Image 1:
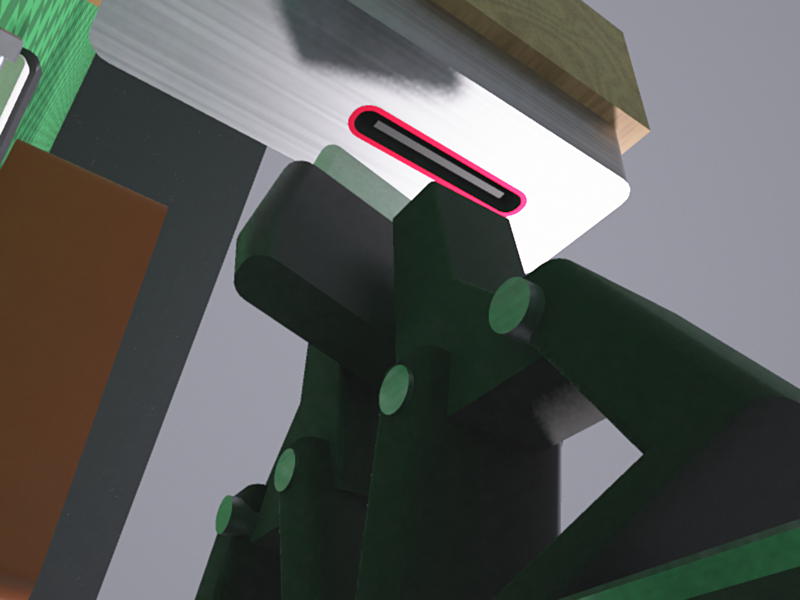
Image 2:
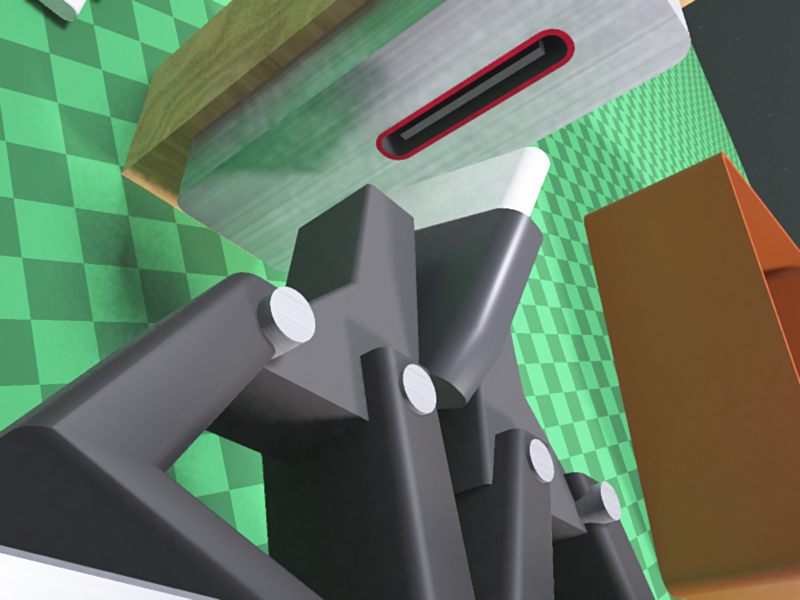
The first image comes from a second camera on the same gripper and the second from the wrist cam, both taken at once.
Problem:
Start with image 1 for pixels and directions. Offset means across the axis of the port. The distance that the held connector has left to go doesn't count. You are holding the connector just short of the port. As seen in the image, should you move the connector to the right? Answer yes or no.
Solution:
Yes

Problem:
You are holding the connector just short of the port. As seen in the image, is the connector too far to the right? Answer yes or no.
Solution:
No

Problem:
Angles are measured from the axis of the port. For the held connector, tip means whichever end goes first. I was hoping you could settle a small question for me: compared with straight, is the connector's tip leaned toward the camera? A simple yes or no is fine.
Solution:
No

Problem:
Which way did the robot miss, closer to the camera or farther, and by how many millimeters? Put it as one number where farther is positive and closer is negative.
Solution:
-1.0 mm

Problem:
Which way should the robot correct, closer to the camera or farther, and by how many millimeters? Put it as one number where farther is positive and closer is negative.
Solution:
+1.0 mm

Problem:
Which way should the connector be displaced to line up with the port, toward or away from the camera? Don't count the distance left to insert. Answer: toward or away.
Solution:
away

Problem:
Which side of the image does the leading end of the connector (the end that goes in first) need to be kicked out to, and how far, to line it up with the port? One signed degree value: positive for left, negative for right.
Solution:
5°

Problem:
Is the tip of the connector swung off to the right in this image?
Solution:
Yes.
